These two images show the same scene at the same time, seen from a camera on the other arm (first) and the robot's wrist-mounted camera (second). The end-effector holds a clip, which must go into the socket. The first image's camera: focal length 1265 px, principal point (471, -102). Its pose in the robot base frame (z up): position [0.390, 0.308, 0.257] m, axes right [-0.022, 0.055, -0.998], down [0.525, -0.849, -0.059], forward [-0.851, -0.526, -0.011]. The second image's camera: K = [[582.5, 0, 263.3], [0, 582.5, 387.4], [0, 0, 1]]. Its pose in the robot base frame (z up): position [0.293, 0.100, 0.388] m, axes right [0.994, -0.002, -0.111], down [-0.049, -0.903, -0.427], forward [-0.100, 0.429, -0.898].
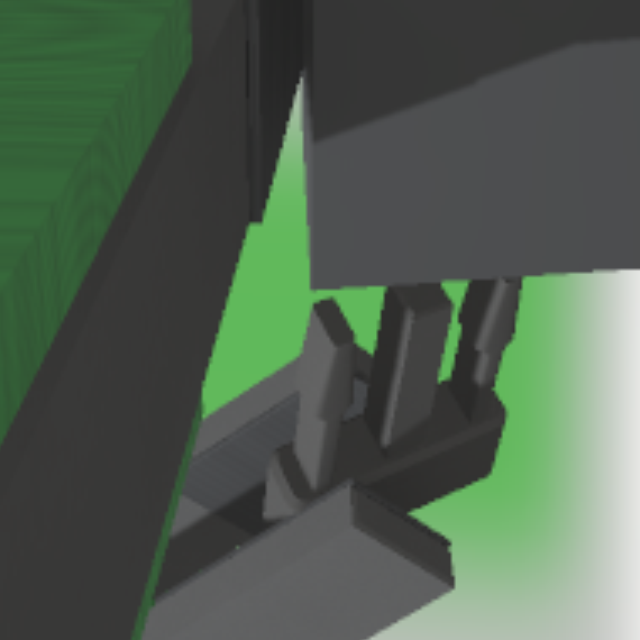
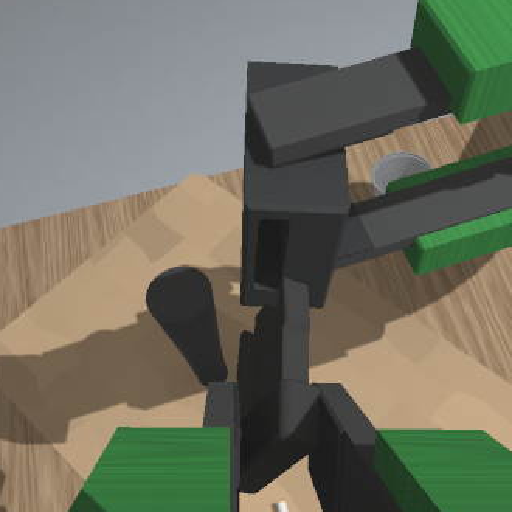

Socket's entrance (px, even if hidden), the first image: (477, 155)
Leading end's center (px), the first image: (420, 289)
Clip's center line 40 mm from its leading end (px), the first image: (384, 475)
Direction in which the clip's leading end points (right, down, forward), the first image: [0.15, -0.83, -0.54]
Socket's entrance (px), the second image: (270, 257)
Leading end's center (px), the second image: (272, 312)
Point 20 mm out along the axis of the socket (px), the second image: (270, 316)
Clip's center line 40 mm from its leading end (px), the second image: (268, 452)
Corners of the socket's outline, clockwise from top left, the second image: (258, 218), (290, 219), (280, 290), (253, 290)
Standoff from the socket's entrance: 22.4 mm
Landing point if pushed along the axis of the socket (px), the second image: (271, 245)
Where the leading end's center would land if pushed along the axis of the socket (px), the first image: (431, 157)

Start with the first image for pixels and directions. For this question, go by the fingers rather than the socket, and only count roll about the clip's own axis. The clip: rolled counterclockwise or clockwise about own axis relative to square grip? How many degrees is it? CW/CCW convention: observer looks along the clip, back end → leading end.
Clockwise, 22°

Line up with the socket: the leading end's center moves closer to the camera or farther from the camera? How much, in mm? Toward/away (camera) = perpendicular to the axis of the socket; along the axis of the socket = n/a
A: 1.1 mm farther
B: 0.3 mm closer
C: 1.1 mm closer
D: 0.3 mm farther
A

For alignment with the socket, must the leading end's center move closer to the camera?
No

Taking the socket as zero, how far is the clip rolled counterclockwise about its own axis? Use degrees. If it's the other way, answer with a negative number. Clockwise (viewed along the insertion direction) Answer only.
-22

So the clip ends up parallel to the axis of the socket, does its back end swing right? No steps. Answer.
Yes

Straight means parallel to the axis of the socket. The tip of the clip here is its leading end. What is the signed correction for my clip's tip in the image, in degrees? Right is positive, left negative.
-5°

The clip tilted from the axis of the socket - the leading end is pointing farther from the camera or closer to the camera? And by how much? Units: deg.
Closer, 1°
